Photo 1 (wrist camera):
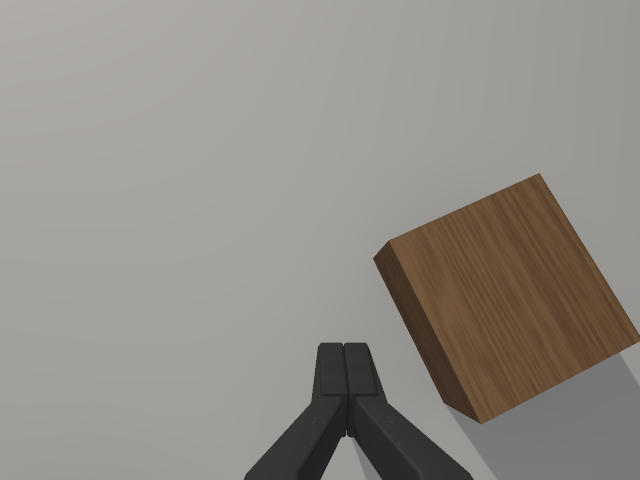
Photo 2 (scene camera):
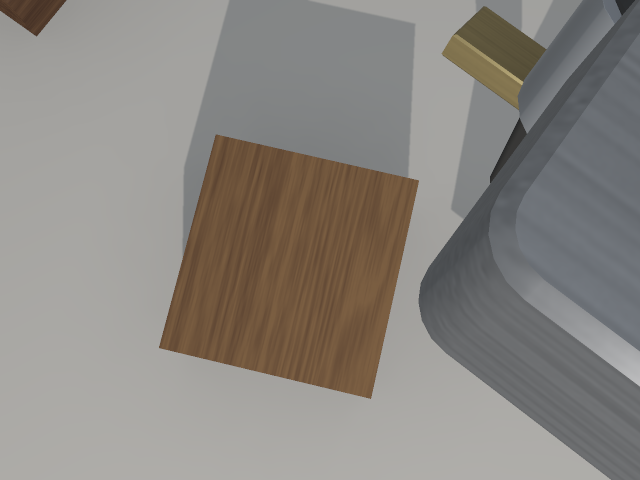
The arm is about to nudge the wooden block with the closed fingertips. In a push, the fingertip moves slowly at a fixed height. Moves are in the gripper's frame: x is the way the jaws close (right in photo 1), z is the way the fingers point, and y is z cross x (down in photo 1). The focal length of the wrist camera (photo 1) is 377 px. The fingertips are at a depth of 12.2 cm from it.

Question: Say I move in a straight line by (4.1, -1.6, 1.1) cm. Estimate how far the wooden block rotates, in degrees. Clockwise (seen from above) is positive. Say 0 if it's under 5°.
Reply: 0

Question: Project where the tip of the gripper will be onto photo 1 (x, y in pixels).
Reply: (462, 304)

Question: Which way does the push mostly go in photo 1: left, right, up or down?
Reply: right

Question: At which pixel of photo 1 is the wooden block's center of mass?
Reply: (489, 293)

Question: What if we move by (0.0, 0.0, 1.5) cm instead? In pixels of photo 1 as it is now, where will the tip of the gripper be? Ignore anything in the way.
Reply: (339, 335)

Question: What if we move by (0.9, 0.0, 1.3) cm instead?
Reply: (365, 337)

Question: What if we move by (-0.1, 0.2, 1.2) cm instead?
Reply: (336, 345)

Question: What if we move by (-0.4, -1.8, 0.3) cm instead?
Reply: (330, 310)

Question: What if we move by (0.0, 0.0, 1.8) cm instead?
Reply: (339, 329)

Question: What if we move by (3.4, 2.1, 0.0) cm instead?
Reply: (437, 412)

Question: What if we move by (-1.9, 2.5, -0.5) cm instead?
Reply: (283, 433)

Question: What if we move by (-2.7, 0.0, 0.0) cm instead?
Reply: (258, 362)
